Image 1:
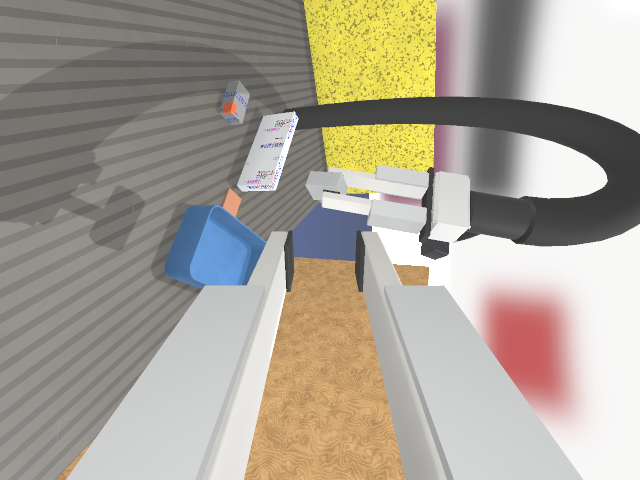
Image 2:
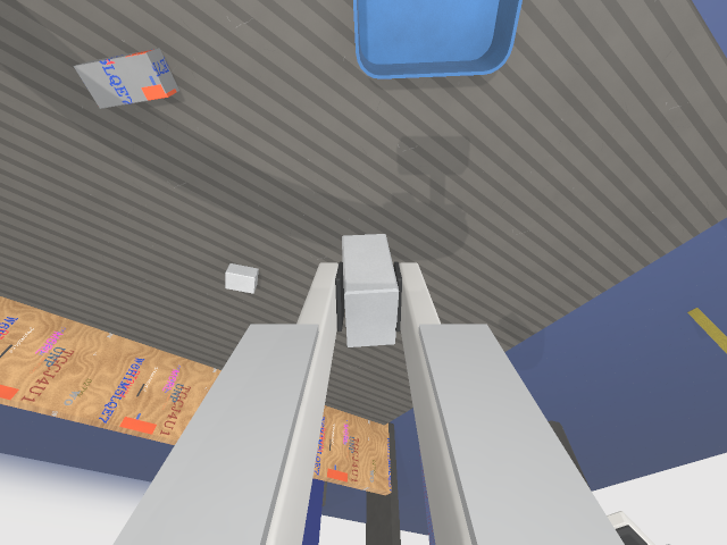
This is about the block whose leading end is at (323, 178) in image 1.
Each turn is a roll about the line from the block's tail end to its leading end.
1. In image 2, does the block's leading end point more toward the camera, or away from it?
Away
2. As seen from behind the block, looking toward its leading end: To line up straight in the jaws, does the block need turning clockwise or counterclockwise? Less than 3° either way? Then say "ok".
Clockwise
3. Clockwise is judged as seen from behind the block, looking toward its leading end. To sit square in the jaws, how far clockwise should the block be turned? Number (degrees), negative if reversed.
5
